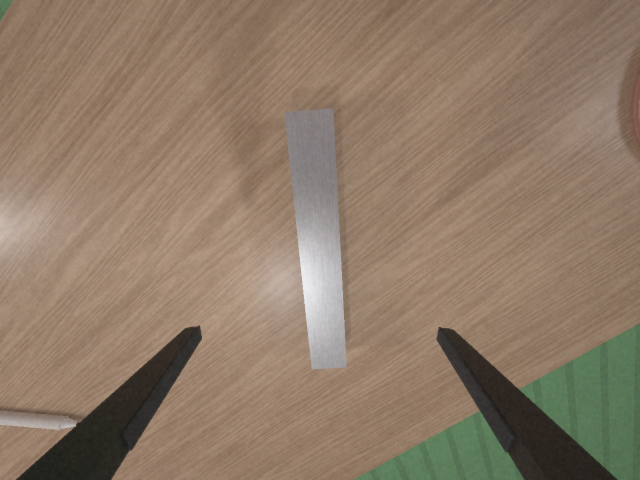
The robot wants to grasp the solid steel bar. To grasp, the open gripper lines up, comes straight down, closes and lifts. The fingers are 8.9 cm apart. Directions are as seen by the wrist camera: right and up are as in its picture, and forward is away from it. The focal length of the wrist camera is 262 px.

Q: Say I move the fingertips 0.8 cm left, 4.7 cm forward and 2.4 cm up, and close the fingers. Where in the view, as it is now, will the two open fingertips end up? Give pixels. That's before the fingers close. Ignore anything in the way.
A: [225, 260] and [385, 260]

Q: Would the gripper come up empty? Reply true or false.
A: false

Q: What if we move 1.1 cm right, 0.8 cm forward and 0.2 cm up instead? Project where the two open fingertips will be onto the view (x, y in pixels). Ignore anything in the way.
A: [237, 321] and [456, 322]
